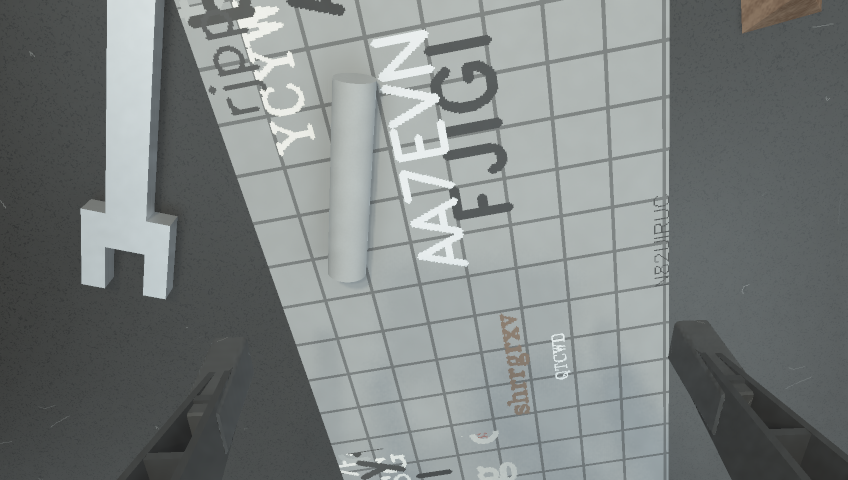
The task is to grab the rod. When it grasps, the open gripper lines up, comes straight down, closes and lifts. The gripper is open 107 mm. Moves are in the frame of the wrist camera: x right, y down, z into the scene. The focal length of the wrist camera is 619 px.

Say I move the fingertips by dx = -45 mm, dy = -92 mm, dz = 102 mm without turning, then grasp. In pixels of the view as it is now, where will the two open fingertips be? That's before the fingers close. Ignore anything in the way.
(211, 91) and (466, 82)

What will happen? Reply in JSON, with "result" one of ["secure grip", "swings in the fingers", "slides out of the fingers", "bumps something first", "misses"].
{"result": "slides out of the fingers"}
